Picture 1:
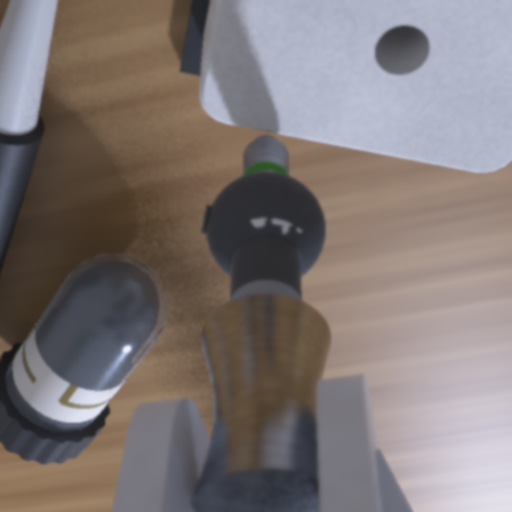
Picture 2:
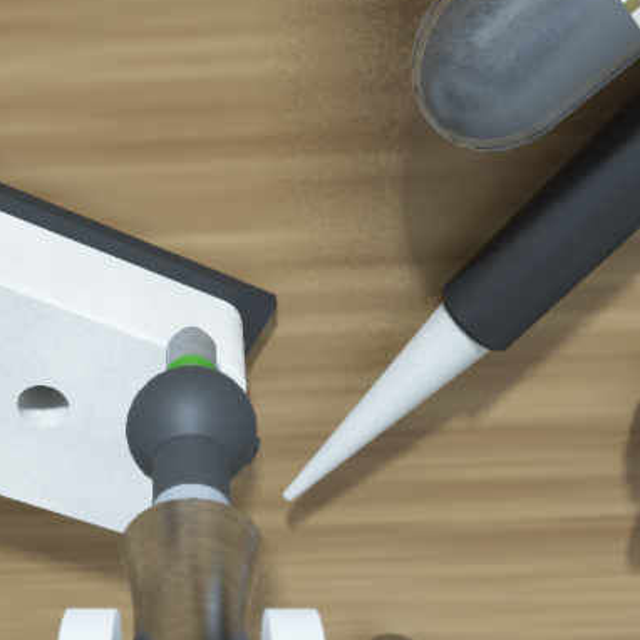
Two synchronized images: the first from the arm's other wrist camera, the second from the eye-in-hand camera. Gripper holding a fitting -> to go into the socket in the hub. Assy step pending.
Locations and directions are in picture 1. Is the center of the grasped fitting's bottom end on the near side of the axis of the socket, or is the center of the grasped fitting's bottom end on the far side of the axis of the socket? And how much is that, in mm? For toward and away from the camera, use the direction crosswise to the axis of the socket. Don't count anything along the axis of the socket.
13.6 mm to the far side
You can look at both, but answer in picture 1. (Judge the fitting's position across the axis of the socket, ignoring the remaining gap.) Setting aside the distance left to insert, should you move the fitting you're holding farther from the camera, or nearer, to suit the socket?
Nearer
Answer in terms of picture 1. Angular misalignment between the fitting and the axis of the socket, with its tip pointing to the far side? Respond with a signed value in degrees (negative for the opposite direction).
0
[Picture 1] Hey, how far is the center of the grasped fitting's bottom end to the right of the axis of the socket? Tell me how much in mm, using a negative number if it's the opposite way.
-21.4
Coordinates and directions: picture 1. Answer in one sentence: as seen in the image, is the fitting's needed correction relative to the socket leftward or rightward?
Its needed correction is rightward.
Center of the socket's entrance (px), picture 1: (402, 50)
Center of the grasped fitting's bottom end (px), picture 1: (265, 146)
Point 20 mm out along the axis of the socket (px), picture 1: (418, 130)
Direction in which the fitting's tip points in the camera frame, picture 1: [0.00, -0.71, 0.70]
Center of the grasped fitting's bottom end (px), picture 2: (191, 339)
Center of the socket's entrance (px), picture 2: (43, 406)
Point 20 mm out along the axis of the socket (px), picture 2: (28, 497)
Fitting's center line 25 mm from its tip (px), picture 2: (191, 455)
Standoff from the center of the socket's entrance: 0.1 mm
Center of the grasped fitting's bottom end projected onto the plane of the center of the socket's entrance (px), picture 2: (191, 338)
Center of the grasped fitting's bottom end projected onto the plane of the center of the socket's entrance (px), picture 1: (265, 146)
